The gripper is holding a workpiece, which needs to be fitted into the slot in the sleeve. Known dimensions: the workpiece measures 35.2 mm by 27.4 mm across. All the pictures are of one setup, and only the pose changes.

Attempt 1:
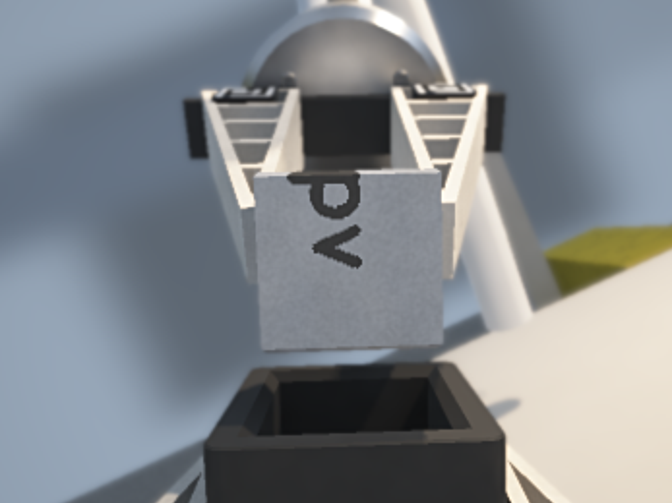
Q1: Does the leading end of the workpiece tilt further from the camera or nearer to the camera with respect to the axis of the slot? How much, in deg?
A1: 0 degrees

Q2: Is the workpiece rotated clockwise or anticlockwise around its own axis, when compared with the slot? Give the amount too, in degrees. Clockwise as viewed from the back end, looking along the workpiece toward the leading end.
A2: 0 degrees

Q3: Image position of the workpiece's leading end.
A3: [352, 331]

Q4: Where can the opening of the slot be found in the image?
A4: [354, 394]

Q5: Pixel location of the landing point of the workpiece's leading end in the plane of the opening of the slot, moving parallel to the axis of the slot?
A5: [354, 394]

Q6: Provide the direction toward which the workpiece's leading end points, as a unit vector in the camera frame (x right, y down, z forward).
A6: [0.02, 0.99, 0.13]

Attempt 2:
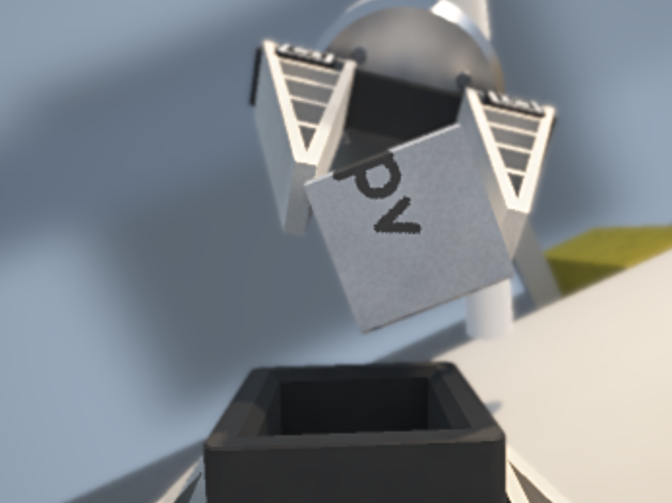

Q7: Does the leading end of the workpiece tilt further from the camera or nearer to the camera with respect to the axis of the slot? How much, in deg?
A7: 2 degrees nearer

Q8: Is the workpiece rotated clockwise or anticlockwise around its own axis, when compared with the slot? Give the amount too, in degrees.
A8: 0 degrees

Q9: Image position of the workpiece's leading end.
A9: [428, 298]

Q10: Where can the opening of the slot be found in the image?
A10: [354, 394]

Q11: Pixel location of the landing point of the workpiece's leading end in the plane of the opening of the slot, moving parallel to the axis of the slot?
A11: [429, 378]

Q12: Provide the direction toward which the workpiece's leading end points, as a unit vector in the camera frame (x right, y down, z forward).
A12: [0.36, 0.93, 0.08]

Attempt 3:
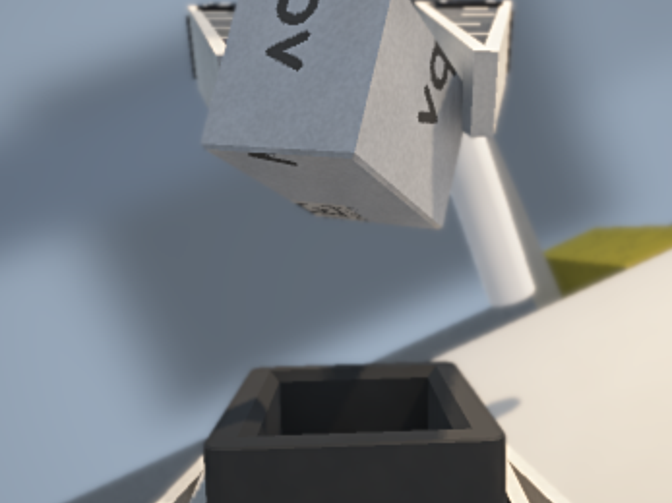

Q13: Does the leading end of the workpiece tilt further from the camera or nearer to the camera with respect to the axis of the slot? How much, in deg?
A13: 13 degrees nearer

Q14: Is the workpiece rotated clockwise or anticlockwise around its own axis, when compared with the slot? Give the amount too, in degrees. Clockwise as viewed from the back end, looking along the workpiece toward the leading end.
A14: 29 degrees clockwise

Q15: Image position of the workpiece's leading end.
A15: [330, 192]

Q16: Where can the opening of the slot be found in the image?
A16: [354, 394]

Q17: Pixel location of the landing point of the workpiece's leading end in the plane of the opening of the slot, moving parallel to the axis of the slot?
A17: [337, 400]

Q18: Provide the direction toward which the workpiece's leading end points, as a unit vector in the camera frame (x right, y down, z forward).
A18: [-0.22, 0.97, -0.11]

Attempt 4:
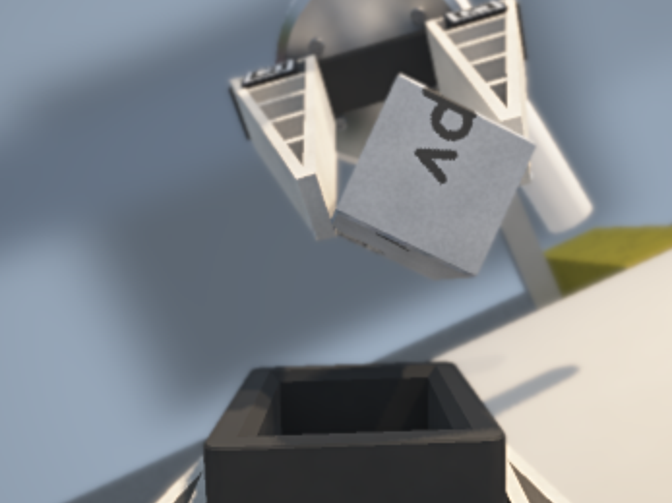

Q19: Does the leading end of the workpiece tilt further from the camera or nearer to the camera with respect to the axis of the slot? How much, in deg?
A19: 9 degrees nearer

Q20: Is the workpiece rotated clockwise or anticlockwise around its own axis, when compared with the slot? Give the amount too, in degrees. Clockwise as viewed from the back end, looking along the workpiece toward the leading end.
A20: 3 degrees anticlockwise

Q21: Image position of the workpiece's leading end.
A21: [391, 251]

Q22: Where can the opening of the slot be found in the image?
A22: [354, 394]

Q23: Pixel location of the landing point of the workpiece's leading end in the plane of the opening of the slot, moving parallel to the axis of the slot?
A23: [394, 371]

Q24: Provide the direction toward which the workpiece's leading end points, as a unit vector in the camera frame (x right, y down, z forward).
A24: [-0.42, 0.91, -0.03]

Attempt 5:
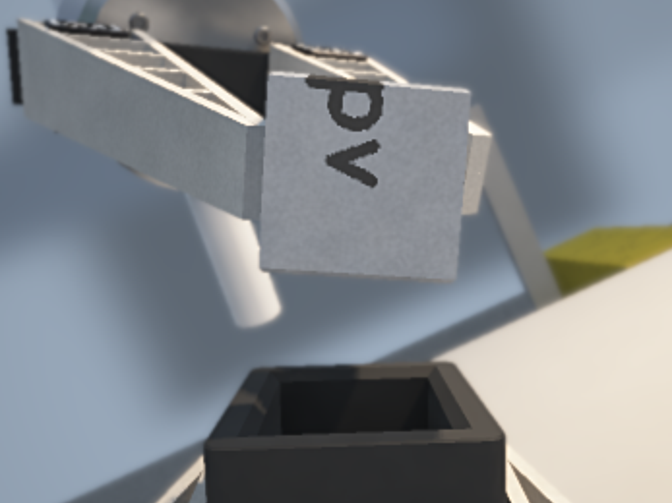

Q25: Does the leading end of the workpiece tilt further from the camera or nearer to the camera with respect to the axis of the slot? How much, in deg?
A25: 2 degrees nearer

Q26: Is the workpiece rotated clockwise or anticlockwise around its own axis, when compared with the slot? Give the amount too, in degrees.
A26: 3 degrees anticlockwise

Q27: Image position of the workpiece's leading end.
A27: [350, 271]

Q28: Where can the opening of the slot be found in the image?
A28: [354, 394]

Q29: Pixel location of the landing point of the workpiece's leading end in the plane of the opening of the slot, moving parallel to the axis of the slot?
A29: [354, 406]

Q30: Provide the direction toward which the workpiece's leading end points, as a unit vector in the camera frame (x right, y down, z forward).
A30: [-0.07, 0.99, 0.09]

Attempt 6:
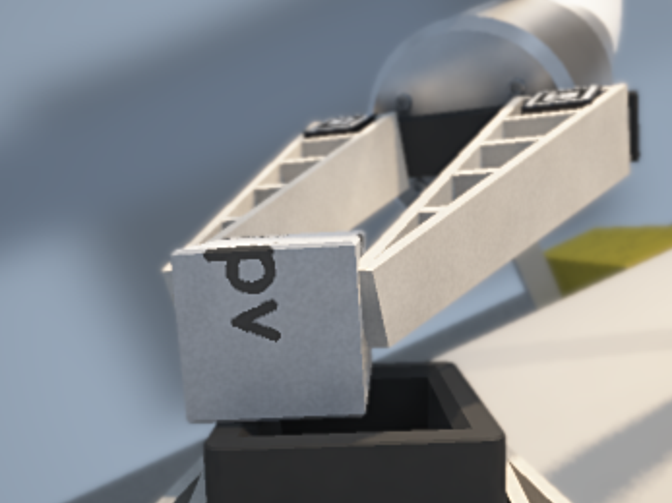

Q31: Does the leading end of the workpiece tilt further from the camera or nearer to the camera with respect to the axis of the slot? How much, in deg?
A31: 1 degree further

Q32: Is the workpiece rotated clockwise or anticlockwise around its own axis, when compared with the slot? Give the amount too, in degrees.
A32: 4 degrees clockwise

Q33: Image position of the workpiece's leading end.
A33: [292, 389]

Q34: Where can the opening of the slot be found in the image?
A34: [354, 394]

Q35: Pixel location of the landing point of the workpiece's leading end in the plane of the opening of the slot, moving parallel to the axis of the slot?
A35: [293, 396]

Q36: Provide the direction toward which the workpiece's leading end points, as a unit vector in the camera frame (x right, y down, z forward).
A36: [0.06, 0.99, 0.15]

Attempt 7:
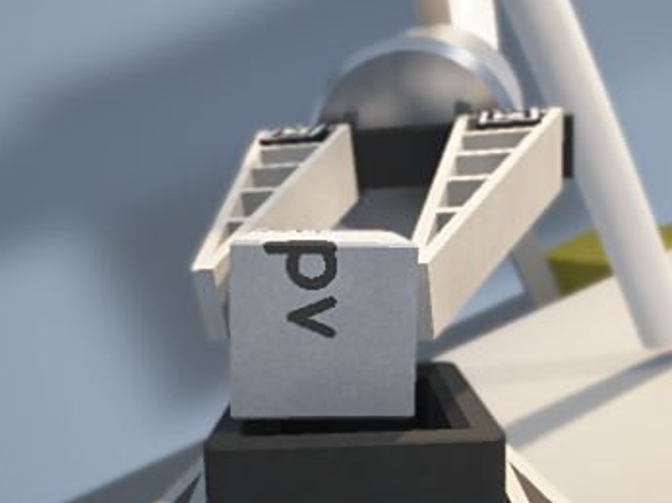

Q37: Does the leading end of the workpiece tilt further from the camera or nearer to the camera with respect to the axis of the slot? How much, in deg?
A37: 1 degree further

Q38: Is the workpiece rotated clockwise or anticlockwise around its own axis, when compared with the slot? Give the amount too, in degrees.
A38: 2 degrees anticlockwise

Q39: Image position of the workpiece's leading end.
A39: [322, 387]

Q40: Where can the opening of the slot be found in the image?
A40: [354, 394]

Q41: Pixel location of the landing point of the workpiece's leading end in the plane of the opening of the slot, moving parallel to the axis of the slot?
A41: [323, 397]

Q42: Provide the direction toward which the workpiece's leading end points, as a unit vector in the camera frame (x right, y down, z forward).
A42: [-0.02, 0.99, 0.15]

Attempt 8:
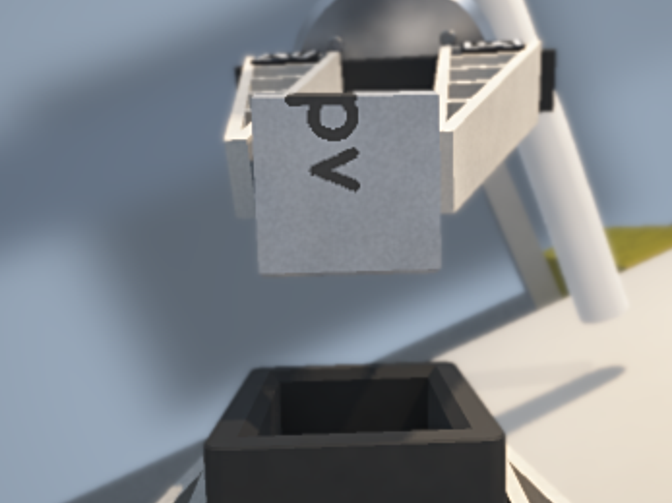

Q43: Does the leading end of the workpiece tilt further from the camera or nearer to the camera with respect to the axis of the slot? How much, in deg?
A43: 0 degrees

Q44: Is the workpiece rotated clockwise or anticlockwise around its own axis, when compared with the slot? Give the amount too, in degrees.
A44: 0 degrees

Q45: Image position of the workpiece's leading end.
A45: [350, 266]

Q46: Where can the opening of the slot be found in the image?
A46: [354, 394]

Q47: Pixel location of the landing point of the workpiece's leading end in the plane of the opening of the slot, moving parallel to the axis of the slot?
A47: [353, 392]

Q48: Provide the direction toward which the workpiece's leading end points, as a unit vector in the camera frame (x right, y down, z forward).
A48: [0.02, 0.99, 0.12]
